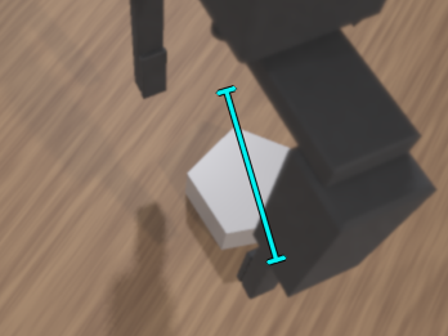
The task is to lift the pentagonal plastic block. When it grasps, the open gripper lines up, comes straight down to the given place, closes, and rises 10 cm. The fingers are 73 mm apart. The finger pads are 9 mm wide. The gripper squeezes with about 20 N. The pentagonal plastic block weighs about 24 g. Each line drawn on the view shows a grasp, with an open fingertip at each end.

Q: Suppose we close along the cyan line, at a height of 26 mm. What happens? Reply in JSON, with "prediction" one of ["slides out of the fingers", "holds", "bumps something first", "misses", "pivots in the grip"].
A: {"prediction": "misses"}
